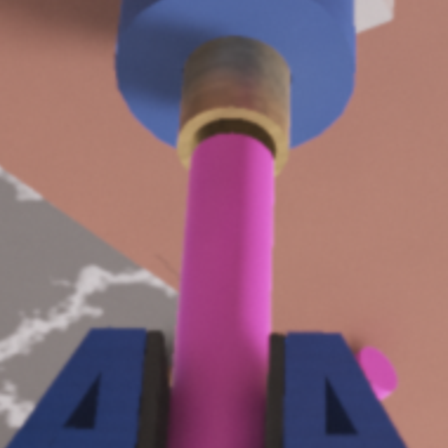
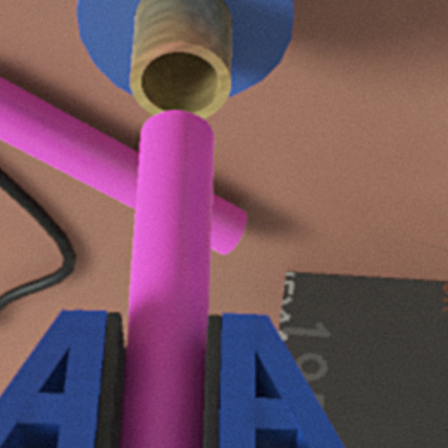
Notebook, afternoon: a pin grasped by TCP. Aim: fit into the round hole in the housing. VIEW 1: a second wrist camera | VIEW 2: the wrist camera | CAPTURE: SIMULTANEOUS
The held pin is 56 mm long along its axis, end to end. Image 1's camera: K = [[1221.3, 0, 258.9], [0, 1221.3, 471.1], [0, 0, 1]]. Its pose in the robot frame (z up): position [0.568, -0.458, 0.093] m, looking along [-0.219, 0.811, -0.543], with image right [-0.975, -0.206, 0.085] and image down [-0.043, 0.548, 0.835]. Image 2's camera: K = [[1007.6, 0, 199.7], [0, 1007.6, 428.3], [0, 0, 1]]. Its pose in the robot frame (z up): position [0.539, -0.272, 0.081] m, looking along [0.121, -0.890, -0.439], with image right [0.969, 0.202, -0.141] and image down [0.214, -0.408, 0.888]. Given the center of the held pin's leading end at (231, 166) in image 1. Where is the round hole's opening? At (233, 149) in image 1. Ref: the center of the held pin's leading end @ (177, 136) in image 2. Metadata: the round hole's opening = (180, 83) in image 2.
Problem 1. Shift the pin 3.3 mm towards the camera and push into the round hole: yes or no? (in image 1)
No. That move goes the wrong way. Swing the pin's back end 4° away from the camera, pivoting on its tip. Shift the pin 3.3 mm away from the camera. Then push it straight in.
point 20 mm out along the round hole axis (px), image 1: (225, 292)
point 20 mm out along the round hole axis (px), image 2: (173, 206)
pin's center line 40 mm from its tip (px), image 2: (162, 427)
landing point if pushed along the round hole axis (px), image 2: (179, 104)
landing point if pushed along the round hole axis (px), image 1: (233, 128)
